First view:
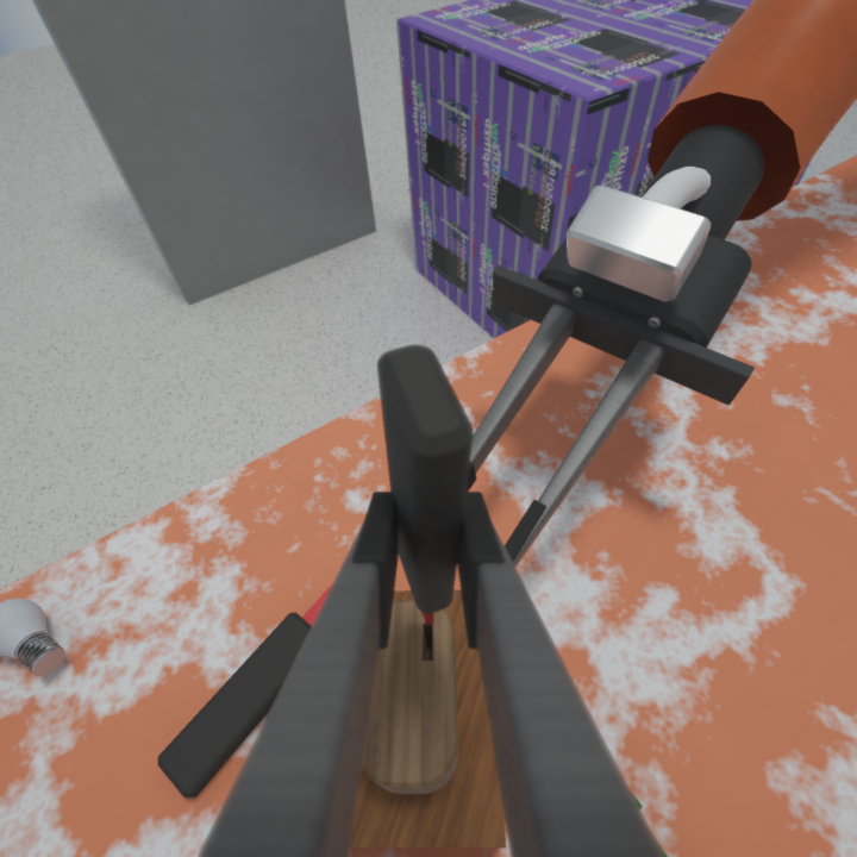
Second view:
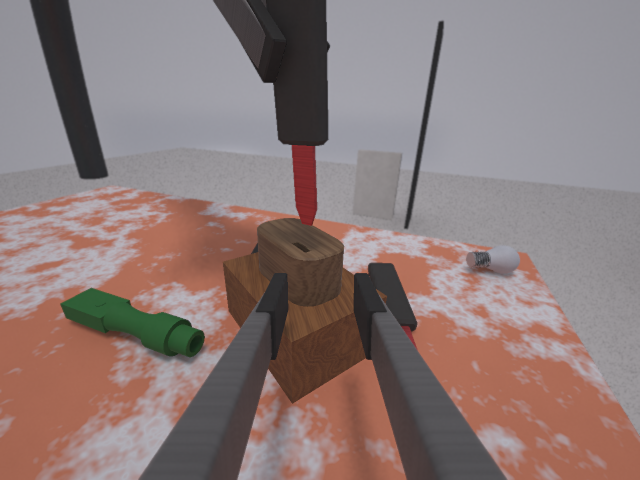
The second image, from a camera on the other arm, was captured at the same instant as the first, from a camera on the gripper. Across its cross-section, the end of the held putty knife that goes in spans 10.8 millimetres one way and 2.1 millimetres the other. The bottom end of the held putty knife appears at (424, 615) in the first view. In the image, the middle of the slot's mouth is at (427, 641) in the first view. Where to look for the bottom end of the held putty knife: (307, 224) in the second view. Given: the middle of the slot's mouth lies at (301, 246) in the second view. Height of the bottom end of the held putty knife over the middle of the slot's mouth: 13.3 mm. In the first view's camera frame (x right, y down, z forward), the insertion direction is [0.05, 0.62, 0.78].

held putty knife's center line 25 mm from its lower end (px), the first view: (424, 587)
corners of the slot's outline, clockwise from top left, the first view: (422, 623), (432, 623), (432, 660), (422, 660)
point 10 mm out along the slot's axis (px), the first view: (426, 632)
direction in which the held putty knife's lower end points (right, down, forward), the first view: [0.00, 0.59, 0.81]
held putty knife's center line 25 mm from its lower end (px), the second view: (304, 170)
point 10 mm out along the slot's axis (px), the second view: (301, 228)
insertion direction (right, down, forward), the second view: [-0.03, 0.91, 0.42]
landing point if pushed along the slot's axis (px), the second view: (306, 249)
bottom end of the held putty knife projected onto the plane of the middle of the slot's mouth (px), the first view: (426, 628)

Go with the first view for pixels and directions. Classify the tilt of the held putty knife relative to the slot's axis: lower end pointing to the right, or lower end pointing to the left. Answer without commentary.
left

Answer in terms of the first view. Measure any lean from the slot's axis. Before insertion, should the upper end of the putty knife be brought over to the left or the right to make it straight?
left

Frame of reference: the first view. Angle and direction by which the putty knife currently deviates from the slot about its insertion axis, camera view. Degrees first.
19.8° counterclockwise

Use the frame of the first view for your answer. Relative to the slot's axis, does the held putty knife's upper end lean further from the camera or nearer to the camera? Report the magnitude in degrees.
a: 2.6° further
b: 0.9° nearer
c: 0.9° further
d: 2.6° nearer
d

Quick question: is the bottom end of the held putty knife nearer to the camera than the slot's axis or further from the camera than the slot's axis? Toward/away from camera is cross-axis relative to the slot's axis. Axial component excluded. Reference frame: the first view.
further

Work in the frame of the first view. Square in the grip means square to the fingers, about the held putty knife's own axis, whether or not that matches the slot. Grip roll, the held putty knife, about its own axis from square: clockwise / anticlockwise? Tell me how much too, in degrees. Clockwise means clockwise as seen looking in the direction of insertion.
19.8° anticlockwise
